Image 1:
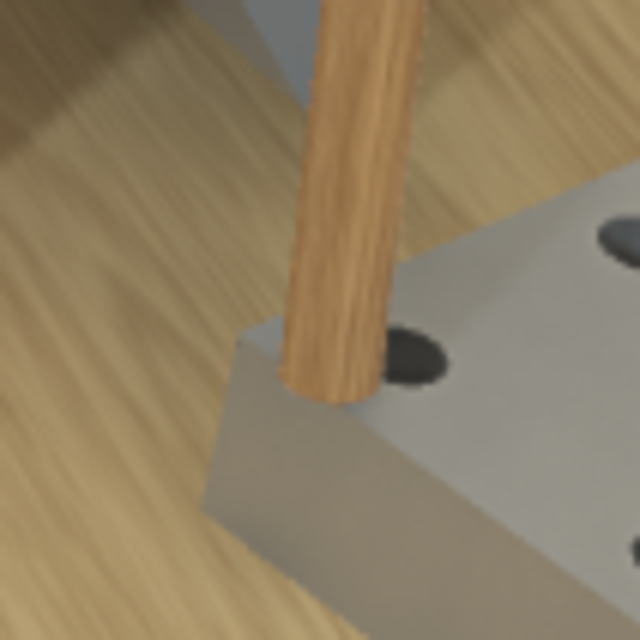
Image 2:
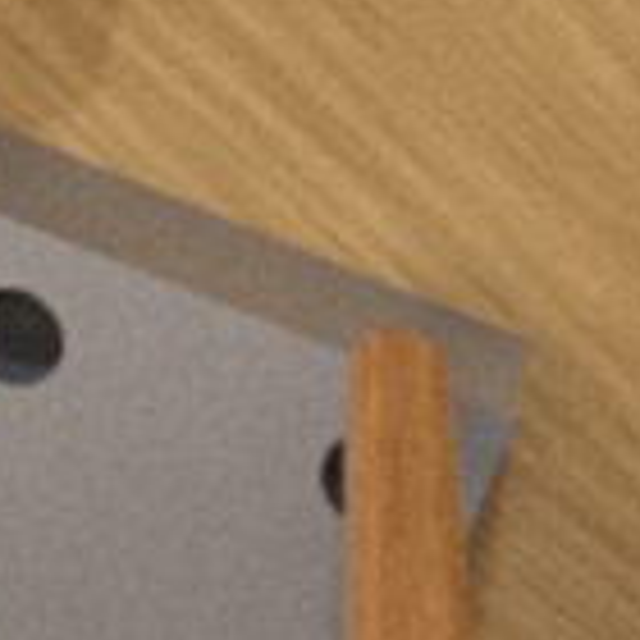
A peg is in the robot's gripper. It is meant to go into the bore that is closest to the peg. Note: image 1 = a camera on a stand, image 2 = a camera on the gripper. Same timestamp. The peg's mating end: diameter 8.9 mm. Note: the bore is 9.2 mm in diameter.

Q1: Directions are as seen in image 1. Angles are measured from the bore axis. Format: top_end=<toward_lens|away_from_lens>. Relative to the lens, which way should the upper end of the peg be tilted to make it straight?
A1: top_end=toward_lens

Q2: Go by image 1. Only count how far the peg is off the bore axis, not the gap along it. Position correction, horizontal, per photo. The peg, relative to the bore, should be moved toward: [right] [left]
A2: Right

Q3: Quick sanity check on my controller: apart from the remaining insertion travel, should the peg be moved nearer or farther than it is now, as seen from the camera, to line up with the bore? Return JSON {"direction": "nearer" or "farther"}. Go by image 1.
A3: {"direction": "farther"}

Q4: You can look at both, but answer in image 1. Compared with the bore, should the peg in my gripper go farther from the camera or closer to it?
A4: It should go farther from the camera.

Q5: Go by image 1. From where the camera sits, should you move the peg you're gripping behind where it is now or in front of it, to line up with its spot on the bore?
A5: Behind

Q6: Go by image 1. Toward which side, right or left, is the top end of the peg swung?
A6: left

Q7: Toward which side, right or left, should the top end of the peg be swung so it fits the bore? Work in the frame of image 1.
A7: right
